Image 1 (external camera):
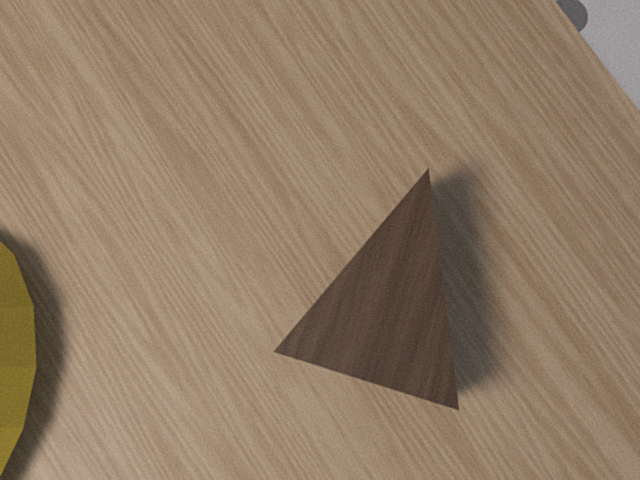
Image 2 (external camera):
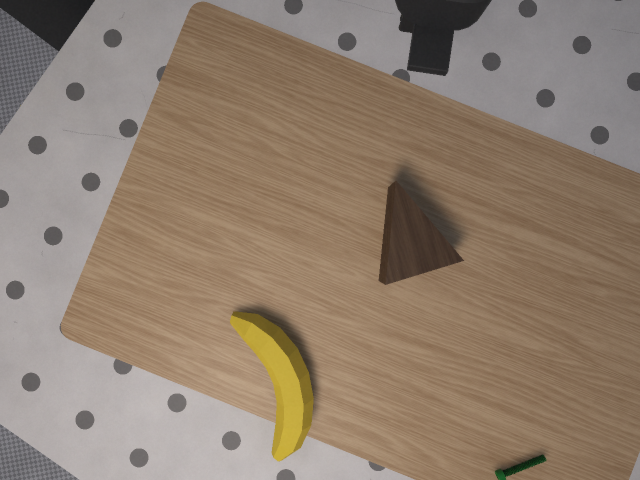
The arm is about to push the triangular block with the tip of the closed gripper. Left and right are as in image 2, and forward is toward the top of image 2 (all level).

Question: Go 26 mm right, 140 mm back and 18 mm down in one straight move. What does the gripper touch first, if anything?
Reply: Nothing
